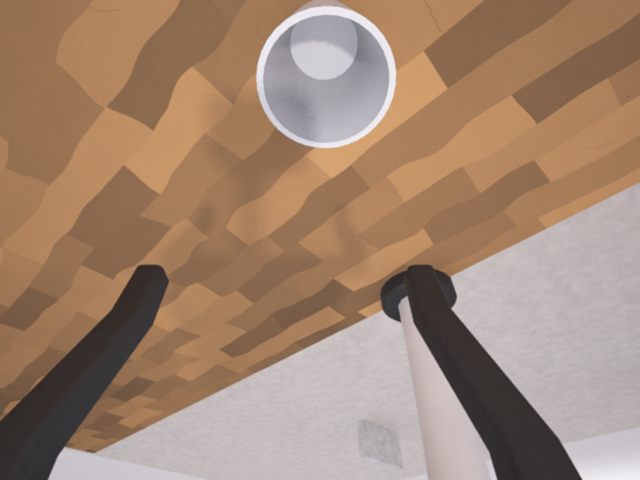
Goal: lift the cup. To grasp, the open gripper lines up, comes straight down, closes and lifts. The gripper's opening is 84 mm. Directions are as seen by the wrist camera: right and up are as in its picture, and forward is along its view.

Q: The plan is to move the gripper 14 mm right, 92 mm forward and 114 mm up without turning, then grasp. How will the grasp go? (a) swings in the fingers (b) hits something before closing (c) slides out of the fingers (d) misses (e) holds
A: e

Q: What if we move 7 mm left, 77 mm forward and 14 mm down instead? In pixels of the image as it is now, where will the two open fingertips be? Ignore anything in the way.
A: (211, 286) and (360, 286)

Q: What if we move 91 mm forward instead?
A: (230, 260) and (370, 260)

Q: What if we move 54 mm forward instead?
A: (211, 264) and (380, 264)

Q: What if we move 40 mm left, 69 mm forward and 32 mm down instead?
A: (145, 322) and (301, 321)
